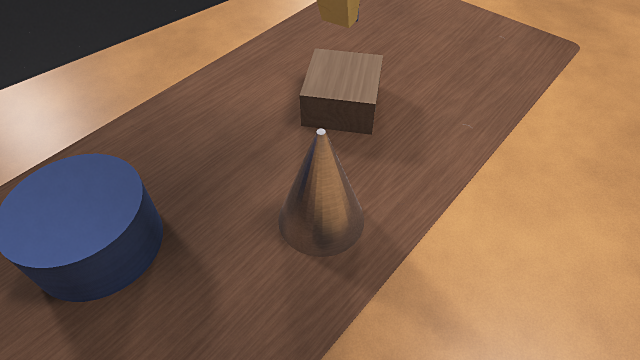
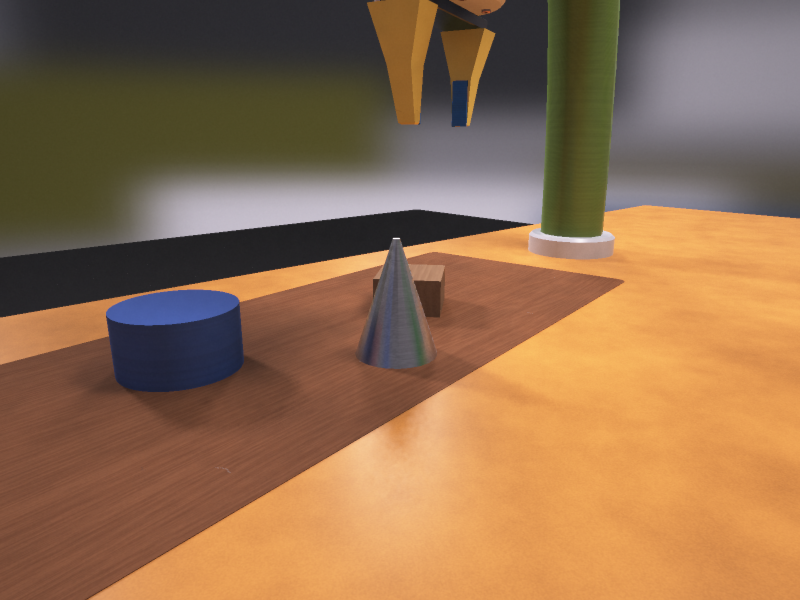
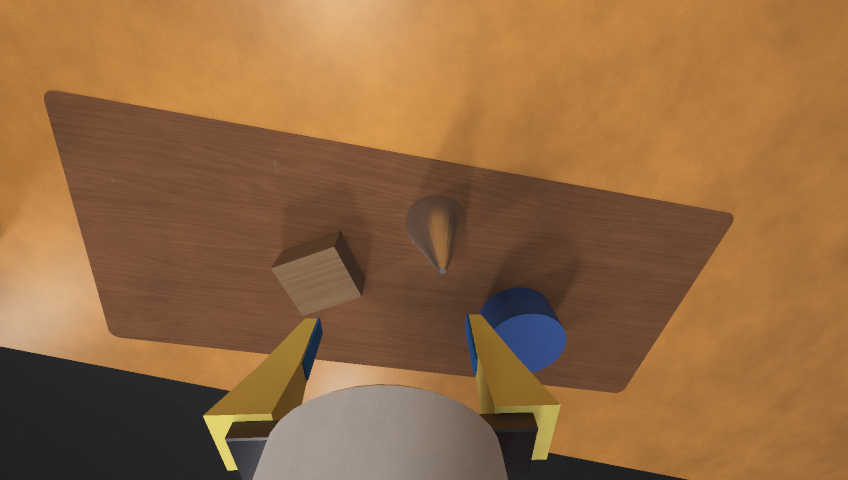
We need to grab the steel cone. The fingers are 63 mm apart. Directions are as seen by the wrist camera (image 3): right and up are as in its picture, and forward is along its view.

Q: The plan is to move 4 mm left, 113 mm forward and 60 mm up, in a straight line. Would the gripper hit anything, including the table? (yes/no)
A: yes

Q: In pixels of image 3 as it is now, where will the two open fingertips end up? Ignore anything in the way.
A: [359, 209] and [442, 208]

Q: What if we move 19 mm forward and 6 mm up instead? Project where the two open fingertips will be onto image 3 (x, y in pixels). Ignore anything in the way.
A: [332, 303] and [461, 300]

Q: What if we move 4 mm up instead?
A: [321, 317] and [465, 313]
